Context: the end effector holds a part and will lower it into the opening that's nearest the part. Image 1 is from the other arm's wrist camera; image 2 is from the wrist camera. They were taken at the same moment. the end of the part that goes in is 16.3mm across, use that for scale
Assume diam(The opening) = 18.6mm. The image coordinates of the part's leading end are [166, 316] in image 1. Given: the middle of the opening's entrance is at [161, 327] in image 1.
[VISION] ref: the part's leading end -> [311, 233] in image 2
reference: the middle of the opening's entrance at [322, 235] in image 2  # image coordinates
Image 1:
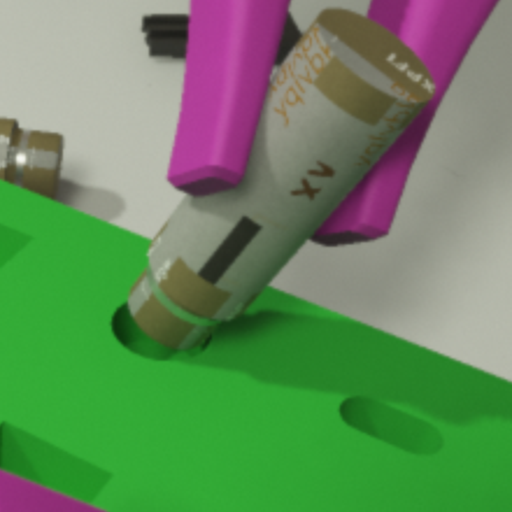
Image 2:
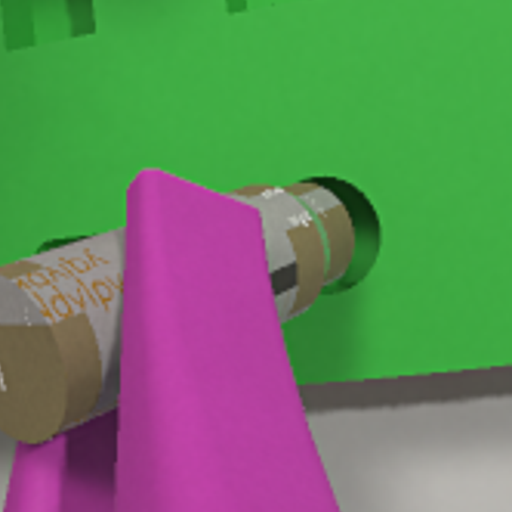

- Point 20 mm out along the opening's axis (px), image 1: [177, 238]
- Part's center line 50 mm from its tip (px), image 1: [335, 105]
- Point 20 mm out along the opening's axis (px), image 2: [288, 249]
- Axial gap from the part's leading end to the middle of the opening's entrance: 3.6 mm
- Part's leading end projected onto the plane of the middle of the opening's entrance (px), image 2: [317, 231]
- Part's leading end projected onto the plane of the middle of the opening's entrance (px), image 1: [163, 331]
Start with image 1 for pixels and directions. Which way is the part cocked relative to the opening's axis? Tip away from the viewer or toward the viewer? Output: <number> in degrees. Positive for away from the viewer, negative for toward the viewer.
1
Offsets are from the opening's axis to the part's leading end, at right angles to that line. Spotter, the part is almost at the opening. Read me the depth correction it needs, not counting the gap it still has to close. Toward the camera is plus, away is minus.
-1.0 mm
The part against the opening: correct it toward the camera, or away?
away
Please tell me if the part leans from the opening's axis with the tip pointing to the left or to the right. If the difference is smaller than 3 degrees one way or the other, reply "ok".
Left
